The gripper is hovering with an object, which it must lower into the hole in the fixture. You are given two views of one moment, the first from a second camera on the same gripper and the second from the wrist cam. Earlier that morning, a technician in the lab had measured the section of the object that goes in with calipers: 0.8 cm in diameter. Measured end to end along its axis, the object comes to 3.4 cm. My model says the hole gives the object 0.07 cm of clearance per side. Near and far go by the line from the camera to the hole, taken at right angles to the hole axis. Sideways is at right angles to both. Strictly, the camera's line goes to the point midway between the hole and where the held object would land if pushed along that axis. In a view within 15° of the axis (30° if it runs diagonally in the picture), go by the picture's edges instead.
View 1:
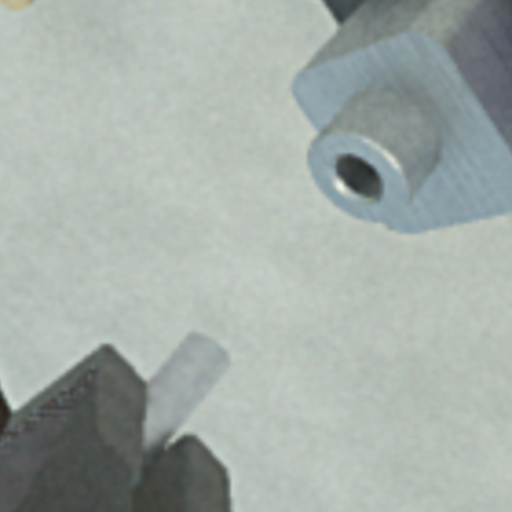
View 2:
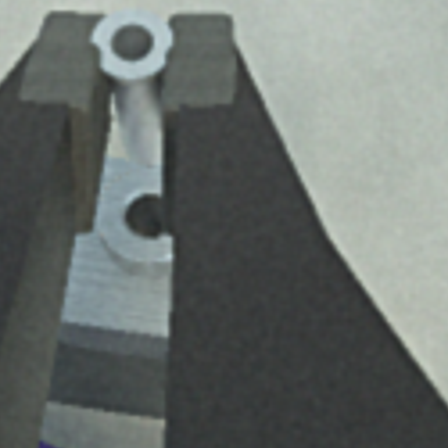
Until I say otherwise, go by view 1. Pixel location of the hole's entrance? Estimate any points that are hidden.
[356, 179]

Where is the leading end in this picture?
[209, 350]

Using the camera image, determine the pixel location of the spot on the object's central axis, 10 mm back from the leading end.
[168, 398]

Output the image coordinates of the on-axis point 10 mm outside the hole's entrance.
[326, 215]

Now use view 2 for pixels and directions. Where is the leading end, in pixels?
[147, 142]

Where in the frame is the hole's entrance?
[149, 213]

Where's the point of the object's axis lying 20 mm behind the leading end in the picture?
[139, 88]

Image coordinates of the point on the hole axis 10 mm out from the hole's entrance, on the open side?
[147, 197]

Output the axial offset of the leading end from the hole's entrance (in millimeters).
44.9 mm

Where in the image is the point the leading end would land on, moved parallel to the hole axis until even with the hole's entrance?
[157, 224]

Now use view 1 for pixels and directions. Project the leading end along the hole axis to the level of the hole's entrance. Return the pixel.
[358, 168]

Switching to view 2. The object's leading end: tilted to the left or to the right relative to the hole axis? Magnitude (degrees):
Right, 1°

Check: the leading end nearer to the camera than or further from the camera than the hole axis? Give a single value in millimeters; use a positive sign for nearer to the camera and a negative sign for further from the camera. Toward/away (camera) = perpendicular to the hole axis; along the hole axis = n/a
2.5

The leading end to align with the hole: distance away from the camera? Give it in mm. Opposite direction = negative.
2.5

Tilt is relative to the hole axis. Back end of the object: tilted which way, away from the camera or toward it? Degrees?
Away from the camera, 2°

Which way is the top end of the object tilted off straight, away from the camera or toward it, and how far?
Away from the camera, 2 degrees

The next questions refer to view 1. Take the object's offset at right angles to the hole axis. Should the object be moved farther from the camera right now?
Yes

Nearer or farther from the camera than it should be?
nearer
